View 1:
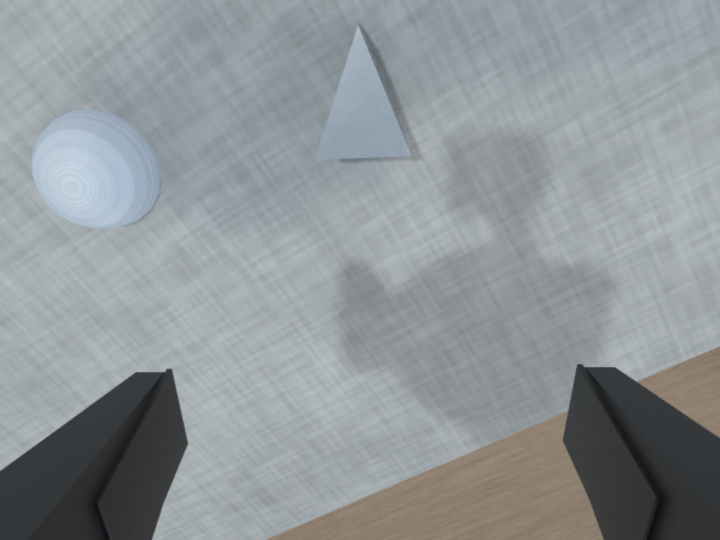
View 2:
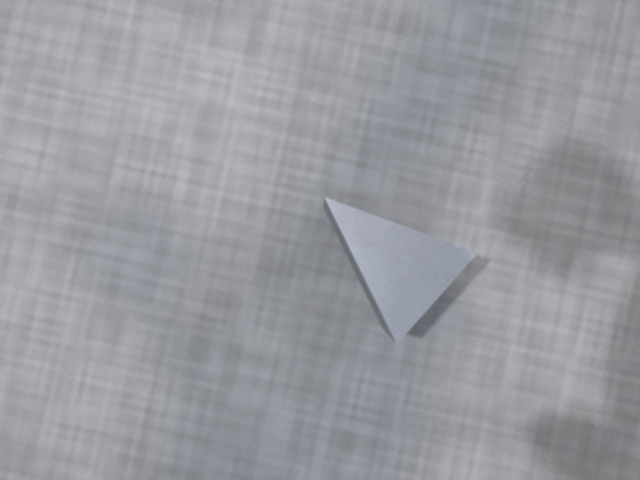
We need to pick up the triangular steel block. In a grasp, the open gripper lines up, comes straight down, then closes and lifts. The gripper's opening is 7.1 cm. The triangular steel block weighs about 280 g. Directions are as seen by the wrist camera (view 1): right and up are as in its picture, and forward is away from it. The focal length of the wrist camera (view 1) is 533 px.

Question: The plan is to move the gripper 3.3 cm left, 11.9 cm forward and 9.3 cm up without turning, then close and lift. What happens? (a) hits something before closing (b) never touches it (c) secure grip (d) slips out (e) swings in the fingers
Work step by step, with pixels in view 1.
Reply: Open fingertips: [198, 103] and [372, 99]
Their height above the table: 1.9 cm
Way in: a finger hits the triangular steel block at [375, 84].
Answer: a
